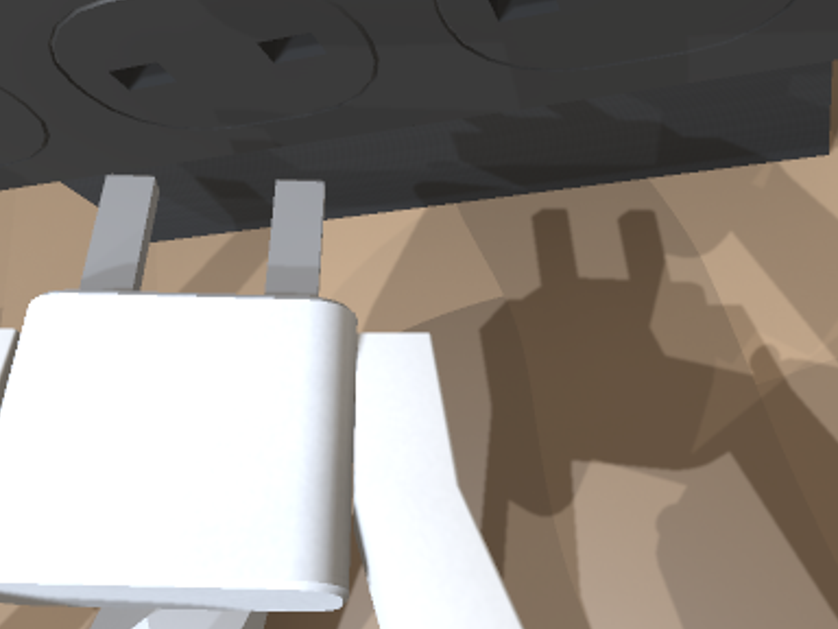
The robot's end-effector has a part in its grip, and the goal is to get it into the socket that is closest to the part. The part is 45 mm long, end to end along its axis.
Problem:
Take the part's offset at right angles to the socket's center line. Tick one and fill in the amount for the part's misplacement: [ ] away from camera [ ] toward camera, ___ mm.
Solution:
Away from camera, 10 mm

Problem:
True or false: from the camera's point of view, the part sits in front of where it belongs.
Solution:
False

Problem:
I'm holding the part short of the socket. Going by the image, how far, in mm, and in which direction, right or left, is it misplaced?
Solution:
2 mm, right

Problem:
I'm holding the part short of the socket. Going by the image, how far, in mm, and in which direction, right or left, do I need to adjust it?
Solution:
2 mm, left

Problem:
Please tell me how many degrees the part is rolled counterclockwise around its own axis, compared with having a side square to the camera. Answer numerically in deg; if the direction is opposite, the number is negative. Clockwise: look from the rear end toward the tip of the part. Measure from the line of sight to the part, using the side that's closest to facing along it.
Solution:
10

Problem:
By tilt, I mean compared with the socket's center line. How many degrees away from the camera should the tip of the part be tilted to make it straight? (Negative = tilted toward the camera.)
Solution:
-4°

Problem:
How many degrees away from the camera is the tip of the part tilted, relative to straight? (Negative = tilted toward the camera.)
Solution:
4°

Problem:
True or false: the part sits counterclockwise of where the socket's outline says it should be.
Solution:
False.
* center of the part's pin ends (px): (217, 182)
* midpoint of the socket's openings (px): (215, 62)
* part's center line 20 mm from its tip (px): (194, 337)
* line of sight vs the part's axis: 62°
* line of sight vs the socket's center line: 59°
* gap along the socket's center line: 12 mm
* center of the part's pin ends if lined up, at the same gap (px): (203, 146)
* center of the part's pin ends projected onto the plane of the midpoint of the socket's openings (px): (228, 102)
